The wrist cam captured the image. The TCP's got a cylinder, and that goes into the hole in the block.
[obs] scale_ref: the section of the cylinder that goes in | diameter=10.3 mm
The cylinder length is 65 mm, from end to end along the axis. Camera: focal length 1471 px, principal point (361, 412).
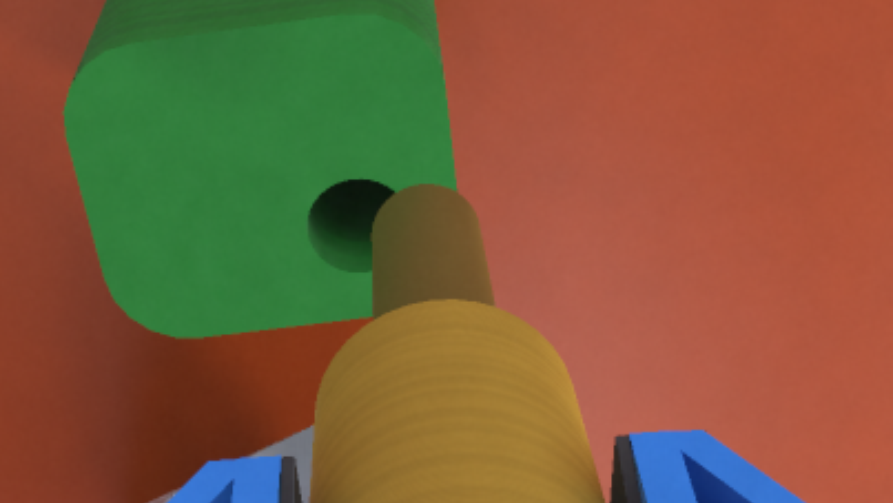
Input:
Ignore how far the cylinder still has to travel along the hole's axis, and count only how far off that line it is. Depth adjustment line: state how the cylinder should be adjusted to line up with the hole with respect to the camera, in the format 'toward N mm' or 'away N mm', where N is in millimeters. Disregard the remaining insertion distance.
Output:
away 6.1 mm
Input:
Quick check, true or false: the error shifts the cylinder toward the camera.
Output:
True
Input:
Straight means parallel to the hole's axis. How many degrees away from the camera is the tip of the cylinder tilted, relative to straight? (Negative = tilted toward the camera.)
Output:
6°
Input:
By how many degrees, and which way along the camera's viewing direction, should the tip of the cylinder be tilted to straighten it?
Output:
6° toward the camera
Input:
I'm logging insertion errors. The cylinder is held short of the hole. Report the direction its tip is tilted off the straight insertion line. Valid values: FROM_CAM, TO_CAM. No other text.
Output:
FROM_CAM
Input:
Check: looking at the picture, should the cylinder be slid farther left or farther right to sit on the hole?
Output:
Farther left
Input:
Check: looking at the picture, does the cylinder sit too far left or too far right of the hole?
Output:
Too far right
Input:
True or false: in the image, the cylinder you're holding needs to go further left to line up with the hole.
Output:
True
